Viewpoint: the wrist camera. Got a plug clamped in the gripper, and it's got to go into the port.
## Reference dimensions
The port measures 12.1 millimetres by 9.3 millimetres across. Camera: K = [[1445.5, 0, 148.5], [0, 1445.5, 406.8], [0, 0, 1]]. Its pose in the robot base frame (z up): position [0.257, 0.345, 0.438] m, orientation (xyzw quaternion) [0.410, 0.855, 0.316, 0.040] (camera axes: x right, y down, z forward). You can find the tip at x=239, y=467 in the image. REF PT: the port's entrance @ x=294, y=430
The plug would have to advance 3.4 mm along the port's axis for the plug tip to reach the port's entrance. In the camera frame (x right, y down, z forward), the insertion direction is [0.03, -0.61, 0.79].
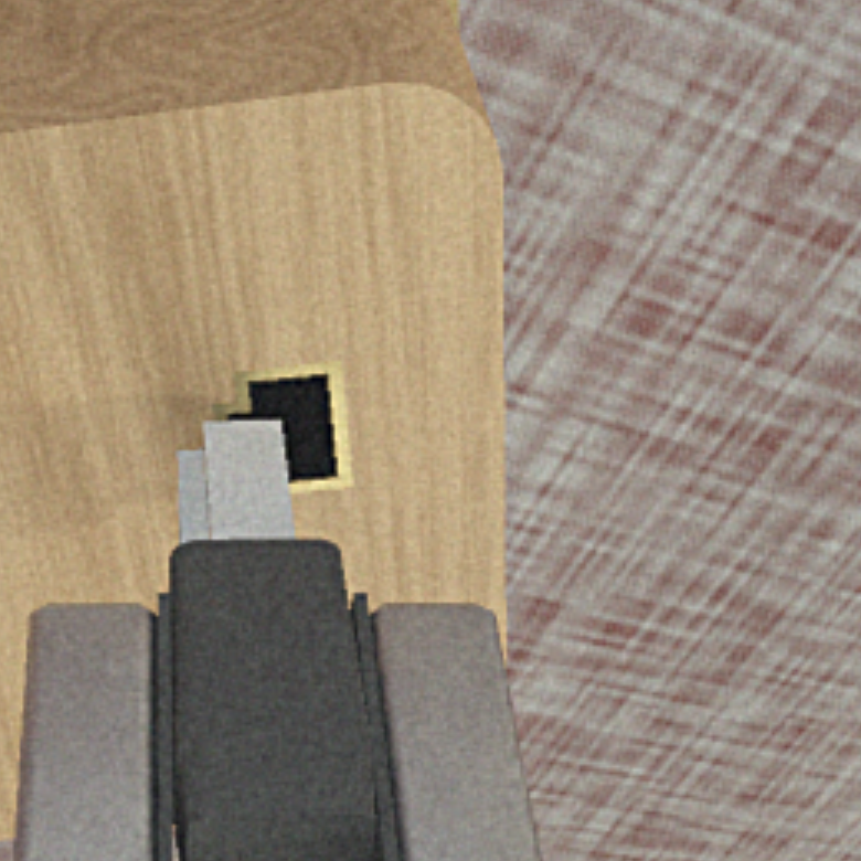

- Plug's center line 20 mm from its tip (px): x=255, y=646
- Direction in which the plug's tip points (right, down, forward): [-0.02, -0.67, 0.74]
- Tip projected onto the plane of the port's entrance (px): x=238, y=442
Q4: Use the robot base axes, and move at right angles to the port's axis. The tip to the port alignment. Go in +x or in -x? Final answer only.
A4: -x
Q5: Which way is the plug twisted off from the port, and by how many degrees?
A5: Clockwise, 9°
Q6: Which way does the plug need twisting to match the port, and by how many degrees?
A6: Counterclockwise, 9°
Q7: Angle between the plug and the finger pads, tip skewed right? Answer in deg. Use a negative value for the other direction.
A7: -1
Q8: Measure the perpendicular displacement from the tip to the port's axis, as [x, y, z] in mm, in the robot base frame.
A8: [-4.3, 2.6, 1.1]
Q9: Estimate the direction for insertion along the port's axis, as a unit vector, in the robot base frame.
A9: [-0.17, 0.14, -0.98]
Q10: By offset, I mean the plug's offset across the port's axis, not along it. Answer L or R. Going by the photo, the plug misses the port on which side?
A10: L
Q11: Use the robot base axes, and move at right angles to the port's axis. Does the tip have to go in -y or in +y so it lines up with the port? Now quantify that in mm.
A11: 2.6 mm +y
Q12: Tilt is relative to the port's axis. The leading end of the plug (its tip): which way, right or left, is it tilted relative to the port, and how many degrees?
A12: Left, 2°
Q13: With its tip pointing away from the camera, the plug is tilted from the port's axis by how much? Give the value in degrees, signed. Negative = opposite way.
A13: -5
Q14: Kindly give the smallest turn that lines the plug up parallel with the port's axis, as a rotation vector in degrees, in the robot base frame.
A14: [5, -2, -1]
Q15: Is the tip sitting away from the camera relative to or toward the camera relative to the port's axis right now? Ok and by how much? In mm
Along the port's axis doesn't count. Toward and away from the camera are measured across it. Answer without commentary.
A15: 1.0 mm away
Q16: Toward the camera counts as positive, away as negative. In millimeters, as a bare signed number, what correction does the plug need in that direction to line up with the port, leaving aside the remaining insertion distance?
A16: 1.0
